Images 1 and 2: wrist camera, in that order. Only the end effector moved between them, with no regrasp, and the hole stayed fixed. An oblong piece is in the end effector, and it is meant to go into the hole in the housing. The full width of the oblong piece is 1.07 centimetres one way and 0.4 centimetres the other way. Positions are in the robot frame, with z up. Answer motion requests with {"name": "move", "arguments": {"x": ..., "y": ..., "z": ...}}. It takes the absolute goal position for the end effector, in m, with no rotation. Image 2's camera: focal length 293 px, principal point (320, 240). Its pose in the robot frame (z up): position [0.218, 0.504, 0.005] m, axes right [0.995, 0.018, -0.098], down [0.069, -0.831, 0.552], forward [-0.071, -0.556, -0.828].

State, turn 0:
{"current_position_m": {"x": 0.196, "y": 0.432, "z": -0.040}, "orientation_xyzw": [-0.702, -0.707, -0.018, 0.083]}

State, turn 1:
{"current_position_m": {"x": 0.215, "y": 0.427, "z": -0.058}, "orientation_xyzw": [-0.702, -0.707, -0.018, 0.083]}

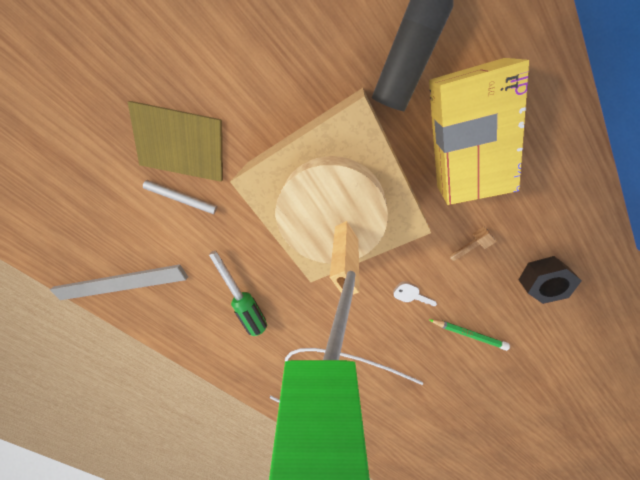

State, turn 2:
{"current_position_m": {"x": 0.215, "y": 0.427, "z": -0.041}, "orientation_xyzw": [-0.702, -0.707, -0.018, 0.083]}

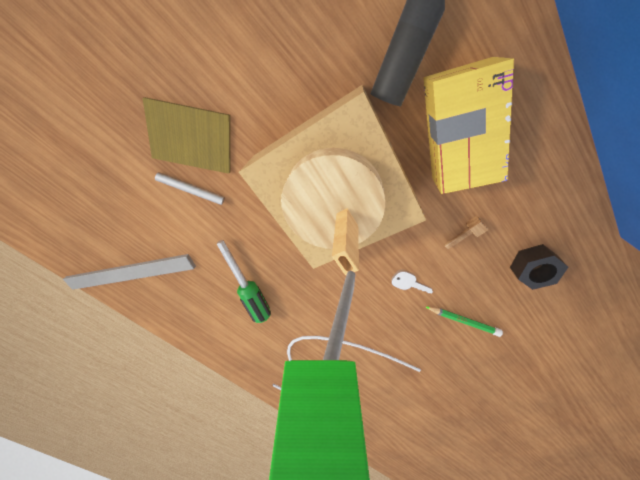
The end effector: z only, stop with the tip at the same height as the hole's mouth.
{"name": "move", "arguments": {"x": 0.215, "y": 0.427, "z": -0.061}}

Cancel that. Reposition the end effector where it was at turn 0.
{"name": "move", "arguments": {"x": 0.196, "y": 0.432, "z": -0.040}}
